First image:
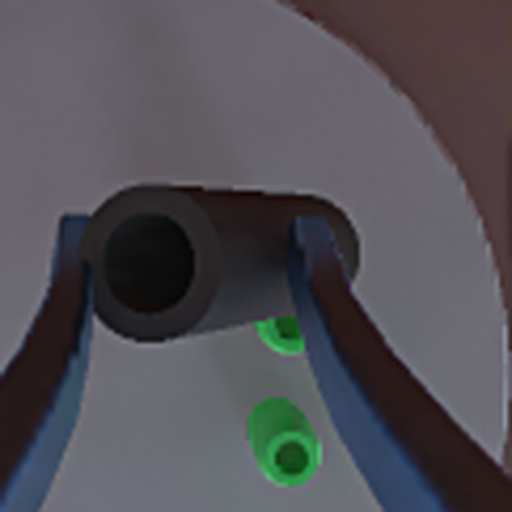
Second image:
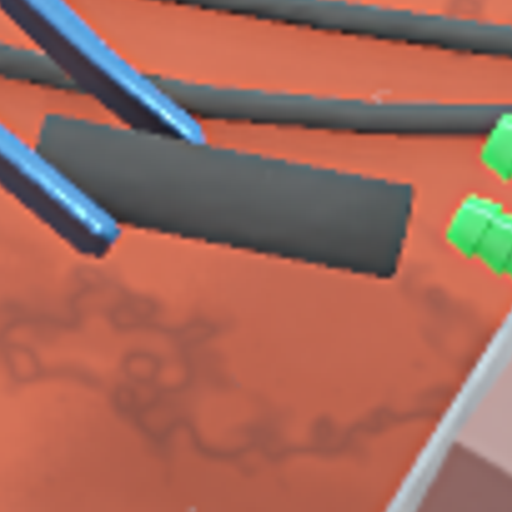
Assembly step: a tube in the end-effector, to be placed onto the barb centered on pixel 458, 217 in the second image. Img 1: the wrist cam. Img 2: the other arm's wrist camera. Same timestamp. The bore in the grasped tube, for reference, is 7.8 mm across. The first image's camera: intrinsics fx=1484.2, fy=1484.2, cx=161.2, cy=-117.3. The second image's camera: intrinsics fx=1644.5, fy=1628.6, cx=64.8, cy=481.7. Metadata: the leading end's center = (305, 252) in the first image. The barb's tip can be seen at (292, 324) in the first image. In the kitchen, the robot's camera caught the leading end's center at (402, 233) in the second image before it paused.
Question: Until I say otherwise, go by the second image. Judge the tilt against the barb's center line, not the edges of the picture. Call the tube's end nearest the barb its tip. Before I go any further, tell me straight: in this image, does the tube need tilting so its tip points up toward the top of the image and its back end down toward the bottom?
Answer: No

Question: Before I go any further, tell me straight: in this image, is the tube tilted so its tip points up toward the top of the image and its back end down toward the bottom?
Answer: Yes

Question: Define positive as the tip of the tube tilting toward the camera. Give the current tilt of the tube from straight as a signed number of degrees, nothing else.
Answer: -13

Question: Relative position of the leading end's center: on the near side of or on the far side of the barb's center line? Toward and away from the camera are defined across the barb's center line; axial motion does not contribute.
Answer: Far side
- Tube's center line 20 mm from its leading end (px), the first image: (250, 255)
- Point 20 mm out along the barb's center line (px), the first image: (314, 350)
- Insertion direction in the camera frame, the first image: [-0.02, 0.16, 0.99]
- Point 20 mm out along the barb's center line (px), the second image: (318, 138)
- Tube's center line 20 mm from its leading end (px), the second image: (247, 201)
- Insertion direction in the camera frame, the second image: [0.81, 0.53, -0.24]
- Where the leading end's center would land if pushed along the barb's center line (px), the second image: (442, 255)
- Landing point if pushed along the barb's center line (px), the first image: (299, 247)
